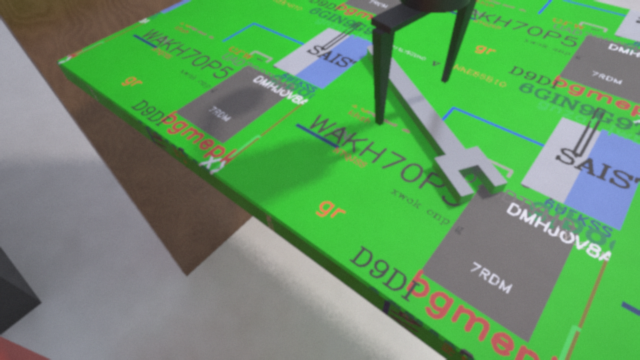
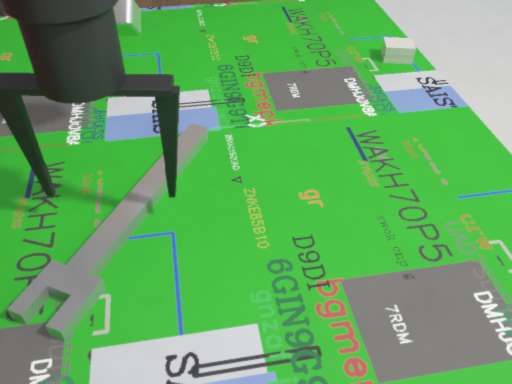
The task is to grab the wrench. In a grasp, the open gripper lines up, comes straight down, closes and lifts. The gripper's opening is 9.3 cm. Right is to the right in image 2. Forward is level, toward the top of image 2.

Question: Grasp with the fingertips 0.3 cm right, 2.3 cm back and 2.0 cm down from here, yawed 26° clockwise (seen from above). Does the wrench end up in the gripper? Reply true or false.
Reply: true
